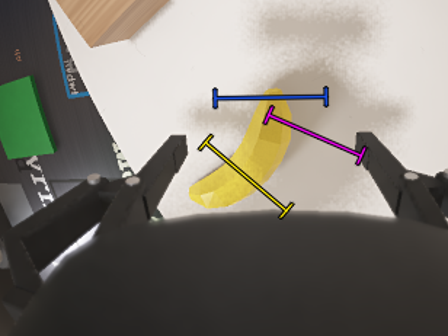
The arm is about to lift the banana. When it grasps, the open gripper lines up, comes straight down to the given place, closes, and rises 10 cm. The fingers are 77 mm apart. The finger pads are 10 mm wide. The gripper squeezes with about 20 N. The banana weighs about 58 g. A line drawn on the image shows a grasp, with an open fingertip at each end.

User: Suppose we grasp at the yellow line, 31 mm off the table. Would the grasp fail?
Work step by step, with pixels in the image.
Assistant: Open fingertips: [205, 142] and [286, 210]
Way in: clear.
Between the pads: nothing. They close 3 mm short of it.
Answer: Yes
